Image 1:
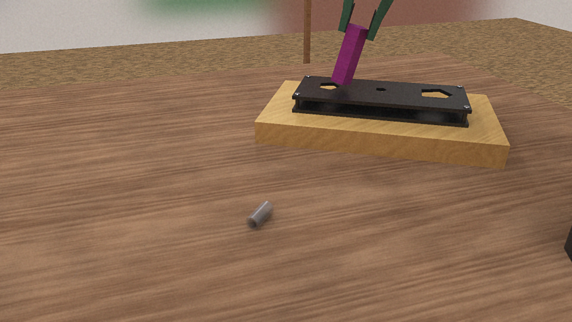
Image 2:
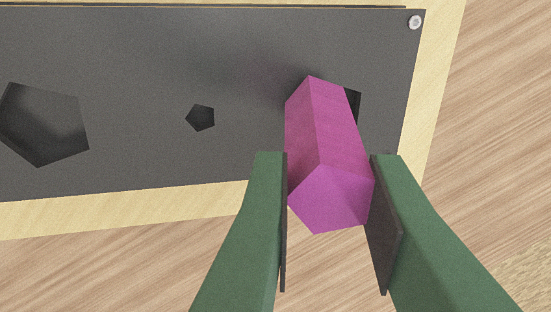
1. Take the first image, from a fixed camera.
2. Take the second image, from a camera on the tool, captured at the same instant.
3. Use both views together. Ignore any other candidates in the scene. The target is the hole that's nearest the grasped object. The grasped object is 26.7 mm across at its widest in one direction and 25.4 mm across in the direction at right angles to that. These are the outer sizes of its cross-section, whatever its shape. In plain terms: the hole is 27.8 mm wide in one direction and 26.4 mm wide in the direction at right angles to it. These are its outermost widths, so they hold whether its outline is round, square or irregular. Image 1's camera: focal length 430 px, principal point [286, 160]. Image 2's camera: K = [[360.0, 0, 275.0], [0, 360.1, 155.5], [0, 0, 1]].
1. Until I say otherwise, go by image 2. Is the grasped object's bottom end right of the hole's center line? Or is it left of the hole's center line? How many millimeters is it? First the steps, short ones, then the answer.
Leading end at [316, 103], hole at [337, 110]
Gap along the axis ≈ 9.2 mm
Pushed straight in, it lands at [309, 97]
Its miss has a component of 28.2 px left
Scale that way ≈ 1.96 px/mm
Offset = 28.2 / 1.96 = 14.4 mm
Answer: left, 14.4 mm

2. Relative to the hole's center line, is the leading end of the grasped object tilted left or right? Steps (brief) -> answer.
Leading end at [316, 103]
50 mm back along its center line: [325, 165]
If it were straight, that would be at [363, 152]
The difference has a component of 34.5 px left
At about 2.82 px/mm, that's 34.5 / 2.82 = 12.2 mm
Its rear end leans asin(12.2 / 50) = 14° that way, so its leading end points right
Answer: right

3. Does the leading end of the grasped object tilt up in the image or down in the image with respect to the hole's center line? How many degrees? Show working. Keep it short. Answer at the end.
Leading end at [316, 103]
50 mm back along its center line: [325, 165]
If it were straight, that would be at [363, 152]
The difference has a component of 11.0 px down in the image
At about 2.64 px/mm, that's 11.0 / 2.64 = 4.2 mm
Its rear end leans asin(4.2 / 50) = 5° that way, so its leading end points up in the image
Answer: up, 5°

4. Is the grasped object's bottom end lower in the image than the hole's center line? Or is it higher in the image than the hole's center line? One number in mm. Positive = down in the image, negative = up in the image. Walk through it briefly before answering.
Leading end at [316, 103], hole at [337, 110]
Gap along the axis ≈ 9.2 mm
Pushed straight in, it lands at [309, 97]
Its miss has a component of 15.3 px up in the image
Scale that way ≈ 1.97 px/mm
Offset = 15.3 / 1.97 = 7.8 mm
Answer: -7.8
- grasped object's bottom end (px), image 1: [339, 81]
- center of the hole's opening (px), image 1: [328, 85]
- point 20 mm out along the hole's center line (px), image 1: [329, 70]
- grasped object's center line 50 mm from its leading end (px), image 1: [352, 42]
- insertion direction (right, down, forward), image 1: [0.00, 0.87, 0.49]
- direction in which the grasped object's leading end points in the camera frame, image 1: [-0.25, 0.86, 0.44]
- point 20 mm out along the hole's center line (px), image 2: [353, 125]
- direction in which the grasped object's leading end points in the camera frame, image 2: [0.03, -0.54, 0.84]
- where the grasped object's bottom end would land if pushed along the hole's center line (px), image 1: [339, 88]
